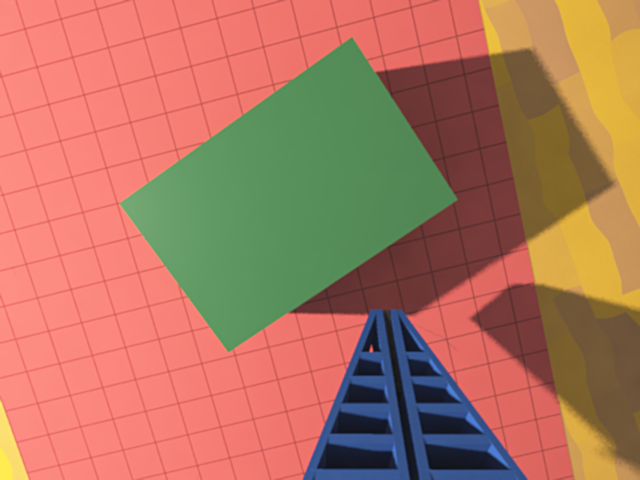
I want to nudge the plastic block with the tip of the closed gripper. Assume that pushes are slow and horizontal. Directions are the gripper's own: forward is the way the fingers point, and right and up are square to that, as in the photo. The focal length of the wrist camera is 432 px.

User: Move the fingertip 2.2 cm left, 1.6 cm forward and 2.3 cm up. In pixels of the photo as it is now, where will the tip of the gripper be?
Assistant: [312, 237]

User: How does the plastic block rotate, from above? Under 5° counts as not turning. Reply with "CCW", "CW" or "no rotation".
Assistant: no rotation

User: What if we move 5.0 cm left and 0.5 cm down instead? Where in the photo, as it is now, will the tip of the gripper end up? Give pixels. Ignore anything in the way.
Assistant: [225, 334]

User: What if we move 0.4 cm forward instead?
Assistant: [382, 314]

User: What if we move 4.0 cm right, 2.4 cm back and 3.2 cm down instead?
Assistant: [506, 448]

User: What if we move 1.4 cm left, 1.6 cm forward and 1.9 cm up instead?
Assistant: [339, 247]
